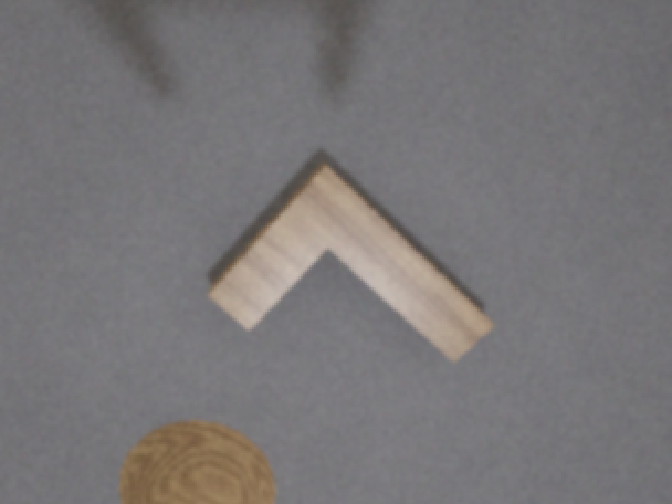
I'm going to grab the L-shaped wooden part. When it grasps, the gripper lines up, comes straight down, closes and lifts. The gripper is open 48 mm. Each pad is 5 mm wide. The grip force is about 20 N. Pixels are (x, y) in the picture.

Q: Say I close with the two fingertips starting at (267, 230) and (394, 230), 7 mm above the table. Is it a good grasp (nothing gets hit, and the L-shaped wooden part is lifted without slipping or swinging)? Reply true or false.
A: false
